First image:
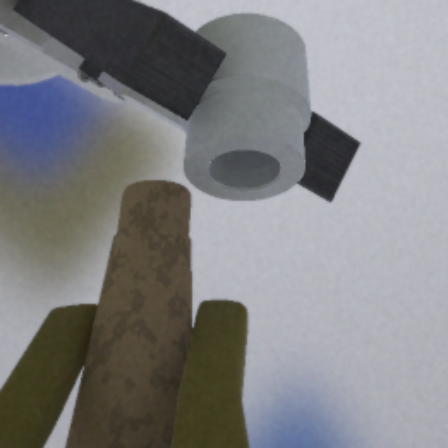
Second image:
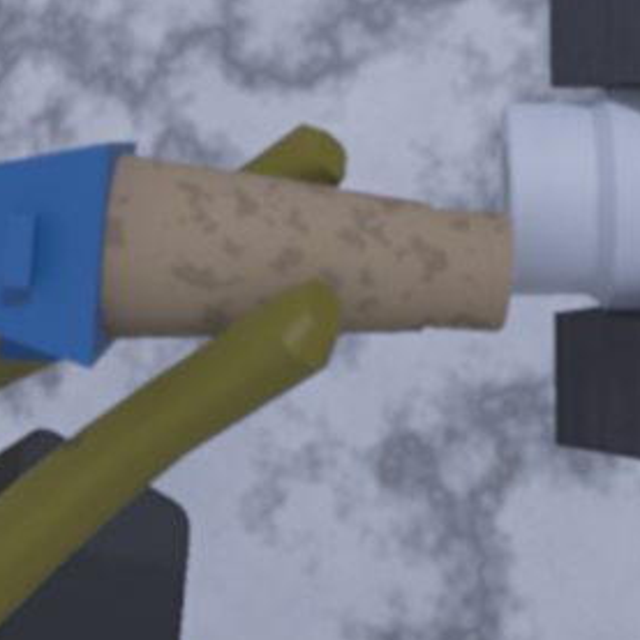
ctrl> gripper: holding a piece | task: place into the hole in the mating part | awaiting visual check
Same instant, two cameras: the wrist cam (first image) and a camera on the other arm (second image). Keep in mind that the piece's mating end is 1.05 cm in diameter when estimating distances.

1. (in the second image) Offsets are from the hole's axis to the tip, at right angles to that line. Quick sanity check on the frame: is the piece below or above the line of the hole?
Below

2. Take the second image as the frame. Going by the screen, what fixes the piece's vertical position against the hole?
Bring it higher

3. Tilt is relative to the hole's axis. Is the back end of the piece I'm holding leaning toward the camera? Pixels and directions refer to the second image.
Yes.

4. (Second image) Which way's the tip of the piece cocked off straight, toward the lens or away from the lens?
Away

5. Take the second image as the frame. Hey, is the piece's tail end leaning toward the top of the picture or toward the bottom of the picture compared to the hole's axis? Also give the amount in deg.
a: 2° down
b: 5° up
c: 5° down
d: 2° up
b

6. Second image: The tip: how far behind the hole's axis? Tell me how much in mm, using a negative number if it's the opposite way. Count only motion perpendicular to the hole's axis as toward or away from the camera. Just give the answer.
-12.5

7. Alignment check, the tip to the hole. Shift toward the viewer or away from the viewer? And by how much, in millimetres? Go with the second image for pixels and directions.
Away, 12.5 mm
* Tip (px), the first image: [157, 192]
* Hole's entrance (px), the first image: [244, 171]
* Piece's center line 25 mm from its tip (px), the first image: [136, 391]
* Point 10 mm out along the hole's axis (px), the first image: [243, 237]
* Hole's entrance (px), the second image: [504, 199]
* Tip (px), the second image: [504, 272]
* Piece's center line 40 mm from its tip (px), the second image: [35, 240]
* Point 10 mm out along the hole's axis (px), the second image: [400, 201]
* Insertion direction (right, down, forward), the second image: [1.00, -0.01, 0.02]
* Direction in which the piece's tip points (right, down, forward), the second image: [0.99, 0.08, 0.11]
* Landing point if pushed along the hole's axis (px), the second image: [513, 272]
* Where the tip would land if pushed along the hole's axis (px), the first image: [158, 188]
